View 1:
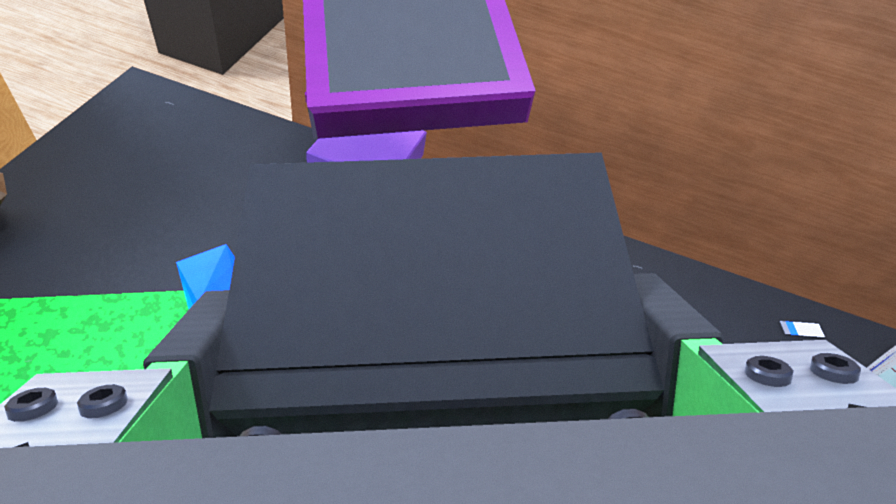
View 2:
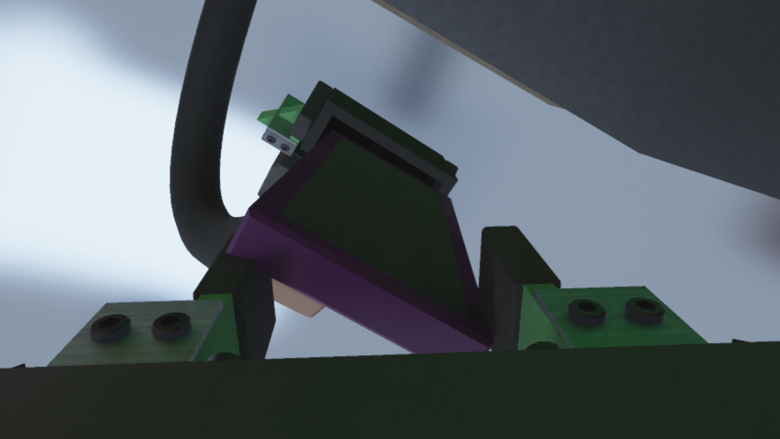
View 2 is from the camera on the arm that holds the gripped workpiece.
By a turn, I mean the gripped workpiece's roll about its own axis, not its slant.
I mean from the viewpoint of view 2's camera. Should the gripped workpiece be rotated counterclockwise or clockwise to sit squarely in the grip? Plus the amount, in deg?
counterclockwise, 31.0°

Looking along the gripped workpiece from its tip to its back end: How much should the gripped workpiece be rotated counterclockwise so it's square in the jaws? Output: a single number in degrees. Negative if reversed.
-31.0
